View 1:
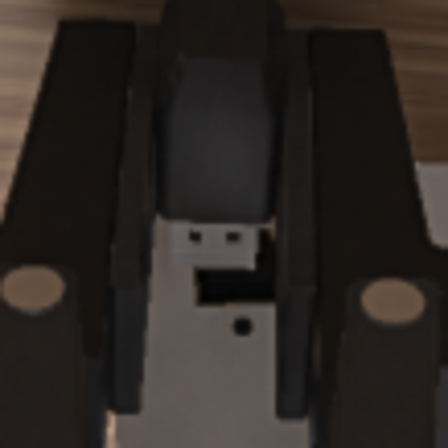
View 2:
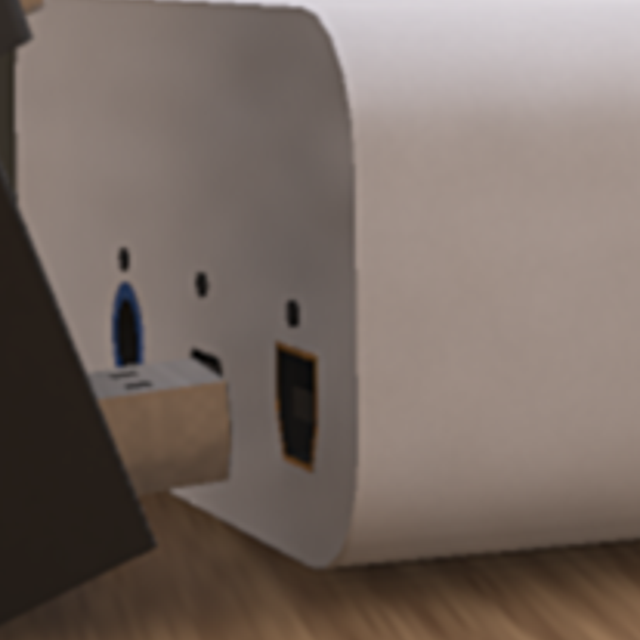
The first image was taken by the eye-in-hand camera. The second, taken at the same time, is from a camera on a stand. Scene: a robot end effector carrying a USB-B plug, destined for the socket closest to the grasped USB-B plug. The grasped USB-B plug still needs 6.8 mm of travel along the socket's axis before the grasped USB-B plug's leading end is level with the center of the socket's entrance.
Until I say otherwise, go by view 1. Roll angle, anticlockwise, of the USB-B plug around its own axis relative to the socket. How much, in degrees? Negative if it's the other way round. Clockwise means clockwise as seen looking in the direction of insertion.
-4
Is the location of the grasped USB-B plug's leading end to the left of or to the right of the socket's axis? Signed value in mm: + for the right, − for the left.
-2.7
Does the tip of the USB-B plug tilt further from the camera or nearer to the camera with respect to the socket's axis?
nearer
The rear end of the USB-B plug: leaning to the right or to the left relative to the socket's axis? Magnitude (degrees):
0°
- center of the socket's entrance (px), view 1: (239, 267)
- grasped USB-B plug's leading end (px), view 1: (213, 236)
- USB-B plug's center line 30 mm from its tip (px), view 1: (222, 45)
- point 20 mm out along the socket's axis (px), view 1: (245, 169)
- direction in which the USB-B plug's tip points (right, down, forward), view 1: [-0.03, 0.67, 0.74]
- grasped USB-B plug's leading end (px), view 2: (215, 420)
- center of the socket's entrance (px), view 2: (297, 407)
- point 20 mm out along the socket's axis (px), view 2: (16, 426)
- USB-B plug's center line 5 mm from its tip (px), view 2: (144, 430)
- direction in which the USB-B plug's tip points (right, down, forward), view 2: [0.90, -0.13, 0.41]
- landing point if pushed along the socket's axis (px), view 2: (309, 413)
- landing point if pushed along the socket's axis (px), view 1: (212, 267)
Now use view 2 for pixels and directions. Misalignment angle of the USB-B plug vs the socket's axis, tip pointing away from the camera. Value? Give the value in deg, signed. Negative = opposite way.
-1
